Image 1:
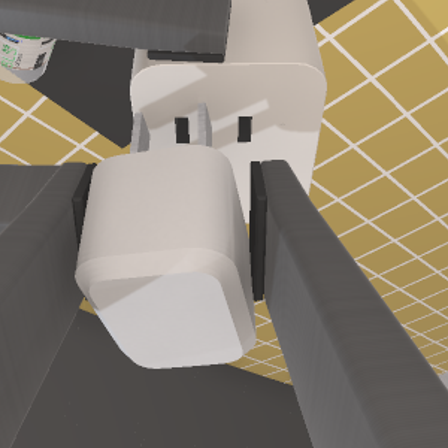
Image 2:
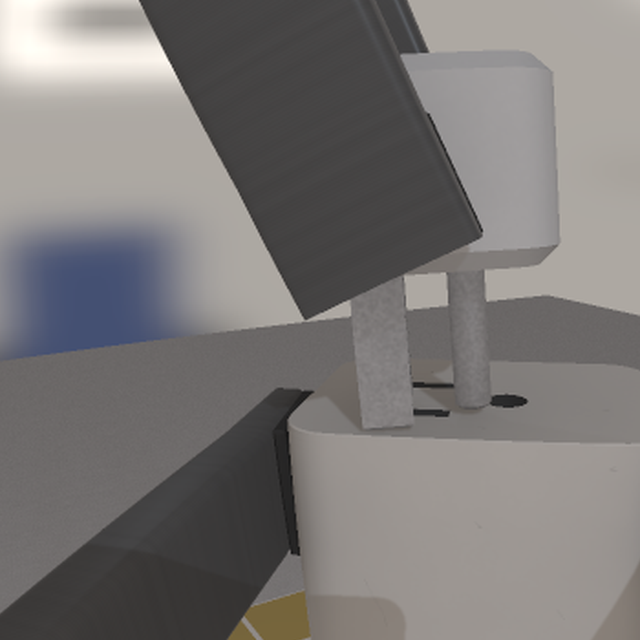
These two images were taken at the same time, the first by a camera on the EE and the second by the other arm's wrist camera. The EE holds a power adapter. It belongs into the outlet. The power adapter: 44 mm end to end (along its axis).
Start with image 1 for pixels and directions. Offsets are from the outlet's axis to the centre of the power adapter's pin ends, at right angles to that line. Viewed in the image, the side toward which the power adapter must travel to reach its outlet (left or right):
Right

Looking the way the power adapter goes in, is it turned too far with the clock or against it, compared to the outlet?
Against it

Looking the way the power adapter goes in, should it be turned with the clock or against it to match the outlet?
With it

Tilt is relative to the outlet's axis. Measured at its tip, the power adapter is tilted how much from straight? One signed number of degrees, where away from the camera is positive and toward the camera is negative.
+4°

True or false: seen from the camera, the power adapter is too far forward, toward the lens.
True
